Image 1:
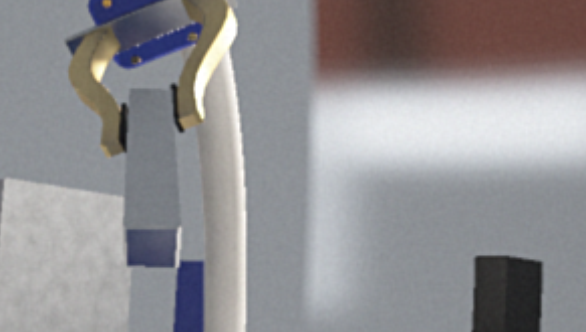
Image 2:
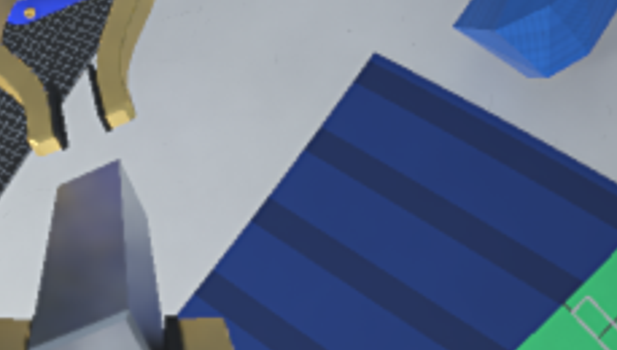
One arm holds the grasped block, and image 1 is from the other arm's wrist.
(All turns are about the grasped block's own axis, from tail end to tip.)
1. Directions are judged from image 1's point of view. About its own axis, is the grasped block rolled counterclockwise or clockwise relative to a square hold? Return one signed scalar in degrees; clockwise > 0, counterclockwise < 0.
25
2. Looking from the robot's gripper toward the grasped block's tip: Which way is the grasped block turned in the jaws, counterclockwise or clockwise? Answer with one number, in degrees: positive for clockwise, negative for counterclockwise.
-25
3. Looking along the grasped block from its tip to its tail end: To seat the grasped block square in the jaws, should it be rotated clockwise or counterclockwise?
Counterclockwise
